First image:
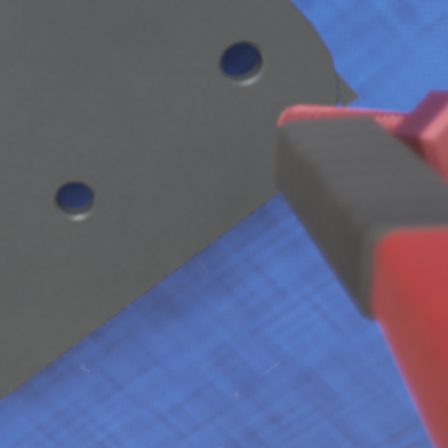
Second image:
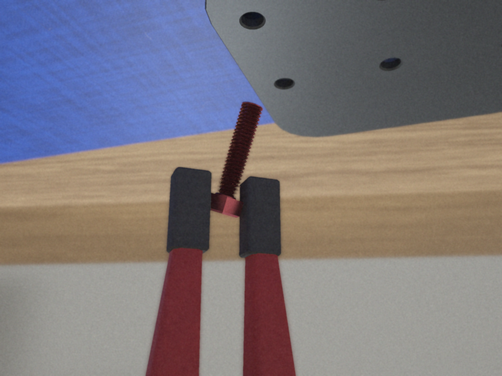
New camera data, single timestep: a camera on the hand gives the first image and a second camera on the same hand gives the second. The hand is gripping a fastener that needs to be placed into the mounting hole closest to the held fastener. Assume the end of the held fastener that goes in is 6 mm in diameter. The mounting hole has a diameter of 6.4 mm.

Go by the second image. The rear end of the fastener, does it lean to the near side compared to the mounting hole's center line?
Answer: No

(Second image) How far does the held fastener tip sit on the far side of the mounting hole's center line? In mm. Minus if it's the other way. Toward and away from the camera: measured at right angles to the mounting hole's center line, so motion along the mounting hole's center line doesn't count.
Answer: 0.6

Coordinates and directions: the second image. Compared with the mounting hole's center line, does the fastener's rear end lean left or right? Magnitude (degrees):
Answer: 16° left

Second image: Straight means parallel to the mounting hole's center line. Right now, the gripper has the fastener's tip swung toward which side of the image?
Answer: Right

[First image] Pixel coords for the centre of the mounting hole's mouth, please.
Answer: [242, 63]

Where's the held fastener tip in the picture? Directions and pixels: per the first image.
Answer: [299, 128]

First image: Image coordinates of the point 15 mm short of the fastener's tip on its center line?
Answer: [375, 138]

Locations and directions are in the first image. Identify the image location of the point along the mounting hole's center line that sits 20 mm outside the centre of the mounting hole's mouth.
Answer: [284, 112]

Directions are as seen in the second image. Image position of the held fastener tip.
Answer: [252, 105]

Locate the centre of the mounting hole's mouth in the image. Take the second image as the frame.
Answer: [252, 20]

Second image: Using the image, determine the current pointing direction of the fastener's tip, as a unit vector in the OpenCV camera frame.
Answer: [0.28, -0.96, 0.07]

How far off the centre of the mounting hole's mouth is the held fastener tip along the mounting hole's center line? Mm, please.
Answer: 26.4 mm

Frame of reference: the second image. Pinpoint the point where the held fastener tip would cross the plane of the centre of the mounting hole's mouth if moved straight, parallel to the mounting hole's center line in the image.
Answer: [252, 22]

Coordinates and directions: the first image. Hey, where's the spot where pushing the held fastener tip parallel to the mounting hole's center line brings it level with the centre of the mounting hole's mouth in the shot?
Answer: [241, 60]

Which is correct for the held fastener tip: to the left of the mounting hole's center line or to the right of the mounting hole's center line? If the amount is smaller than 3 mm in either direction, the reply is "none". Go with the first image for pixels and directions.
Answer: none

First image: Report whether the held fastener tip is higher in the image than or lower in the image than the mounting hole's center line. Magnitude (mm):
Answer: 0.5 mm higher

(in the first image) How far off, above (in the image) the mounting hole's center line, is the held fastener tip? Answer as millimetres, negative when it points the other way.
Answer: 0.5
